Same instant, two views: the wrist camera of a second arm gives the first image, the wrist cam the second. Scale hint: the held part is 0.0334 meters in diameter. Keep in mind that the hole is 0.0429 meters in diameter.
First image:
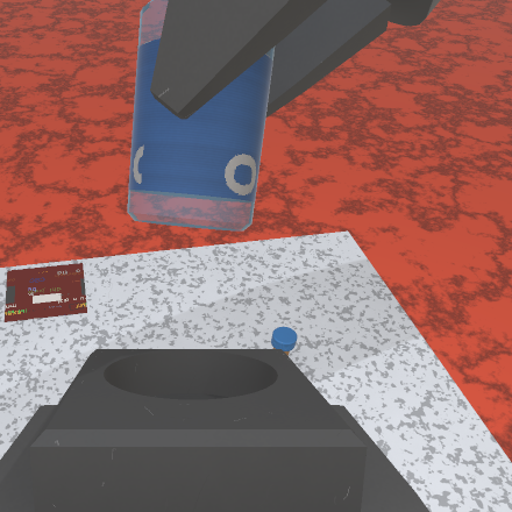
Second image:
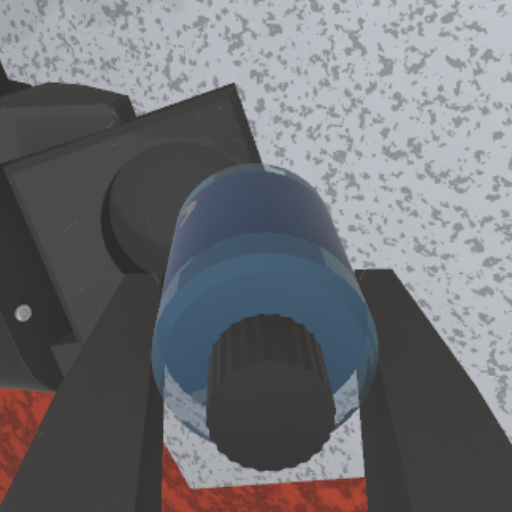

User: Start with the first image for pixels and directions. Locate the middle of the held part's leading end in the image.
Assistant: (188, 225)
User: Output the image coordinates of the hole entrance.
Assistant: (190, 370)
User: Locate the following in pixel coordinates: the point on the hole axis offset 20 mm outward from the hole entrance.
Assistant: (190, 290)
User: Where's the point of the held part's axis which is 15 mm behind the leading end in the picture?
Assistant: (194, 166)
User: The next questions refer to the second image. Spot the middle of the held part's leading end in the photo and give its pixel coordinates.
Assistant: (253, 235)
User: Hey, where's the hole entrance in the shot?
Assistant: (181, 222)
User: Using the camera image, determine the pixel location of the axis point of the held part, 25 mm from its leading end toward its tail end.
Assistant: (258, 288)
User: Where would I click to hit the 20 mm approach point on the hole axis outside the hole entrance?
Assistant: (175, 244)
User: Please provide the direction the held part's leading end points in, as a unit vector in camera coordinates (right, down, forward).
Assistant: [-0.03, -0.29, 0.96]
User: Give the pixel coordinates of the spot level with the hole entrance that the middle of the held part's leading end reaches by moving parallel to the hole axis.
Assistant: (249, 198)
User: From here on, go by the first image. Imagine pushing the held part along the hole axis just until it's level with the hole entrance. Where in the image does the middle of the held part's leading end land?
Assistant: (187, 352)
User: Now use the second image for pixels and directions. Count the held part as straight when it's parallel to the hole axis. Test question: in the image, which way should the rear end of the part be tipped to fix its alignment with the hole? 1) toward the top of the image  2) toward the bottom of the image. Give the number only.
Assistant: 1
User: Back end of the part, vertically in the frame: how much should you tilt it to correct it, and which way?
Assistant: 6°, up
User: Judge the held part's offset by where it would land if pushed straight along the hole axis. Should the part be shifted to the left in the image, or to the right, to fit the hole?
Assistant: It should be shifted to the left.
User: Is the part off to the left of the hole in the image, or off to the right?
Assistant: It's off to the right.
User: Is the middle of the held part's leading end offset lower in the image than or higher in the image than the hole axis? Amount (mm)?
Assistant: 6 mm higher
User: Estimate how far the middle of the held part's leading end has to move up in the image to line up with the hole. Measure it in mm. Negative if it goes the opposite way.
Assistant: -6
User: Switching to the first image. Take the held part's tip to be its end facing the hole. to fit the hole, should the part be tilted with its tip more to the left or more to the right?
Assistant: right
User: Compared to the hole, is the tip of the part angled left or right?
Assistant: Left.
